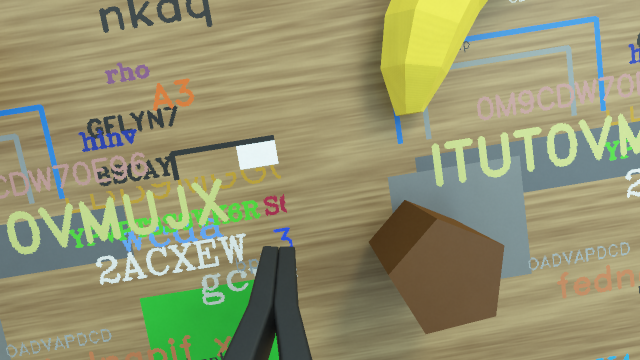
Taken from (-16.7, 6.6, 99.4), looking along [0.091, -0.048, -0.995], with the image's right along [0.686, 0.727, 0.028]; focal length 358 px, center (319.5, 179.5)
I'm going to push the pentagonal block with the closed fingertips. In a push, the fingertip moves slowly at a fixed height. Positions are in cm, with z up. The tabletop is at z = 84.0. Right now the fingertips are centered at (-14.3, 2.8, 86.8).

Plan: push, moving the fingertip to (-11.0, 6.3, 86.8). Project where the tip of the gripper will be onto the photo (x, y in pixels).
(410, 265)

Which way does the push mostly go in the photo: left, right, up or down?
right

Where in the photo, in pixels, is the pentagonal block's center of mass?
(430, 259)

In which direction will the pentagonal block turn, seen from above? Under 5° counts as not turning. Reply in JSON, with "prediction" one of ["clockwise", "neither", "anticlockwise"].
{"prediction": "neither"}
